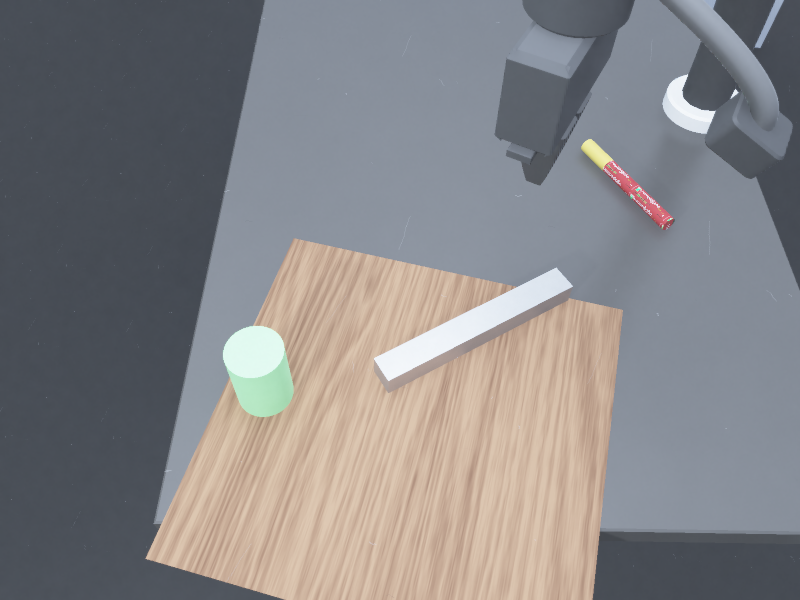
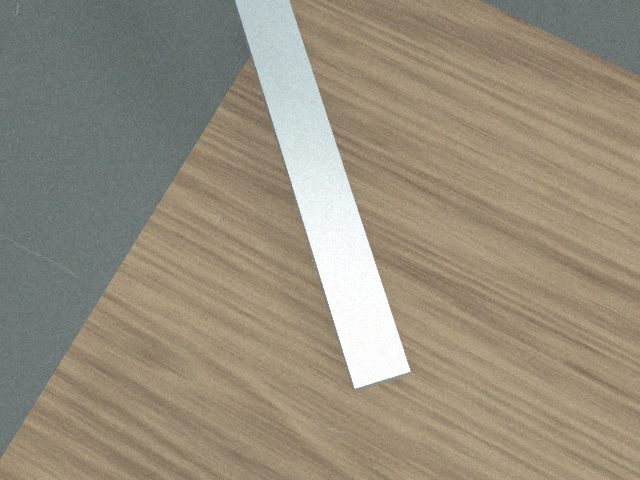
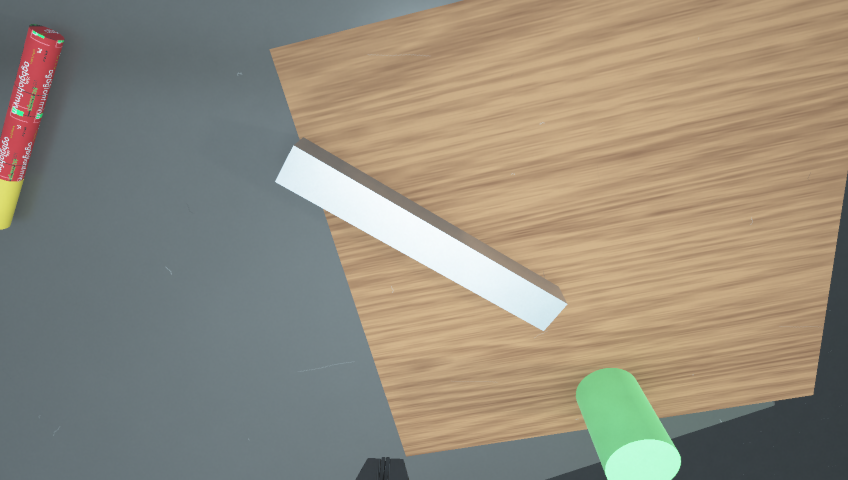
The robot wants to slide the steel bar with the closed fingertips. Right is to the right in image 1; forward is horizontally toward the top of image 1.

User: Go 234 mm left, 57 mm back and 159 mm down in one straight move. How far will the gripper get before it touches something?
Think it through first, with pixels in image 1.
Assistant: Path of the gripper's tip: (535, 179) to (238, 357)
Height above the table: 209 mm to 50 mm
After 251 mm, a finger hits the plastic cylinder at (276, 339).
Answer: About 251 mm
